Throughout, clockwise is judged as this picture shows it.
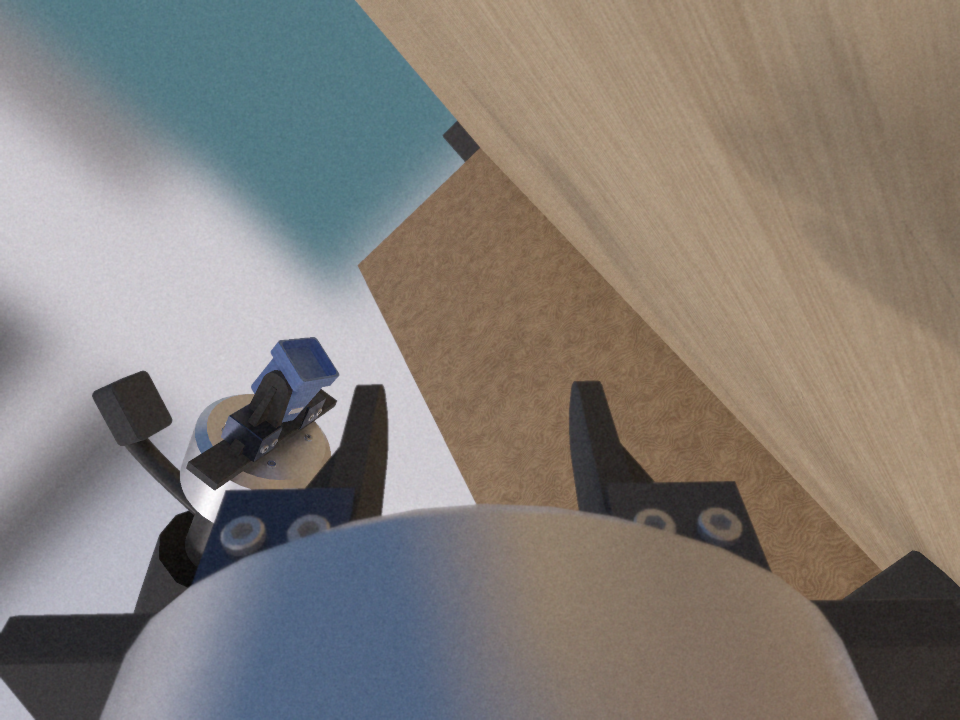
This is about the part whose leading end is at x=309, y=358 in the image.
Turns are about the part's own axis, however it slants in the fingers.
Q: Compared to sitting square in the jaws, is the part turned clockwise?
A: yes
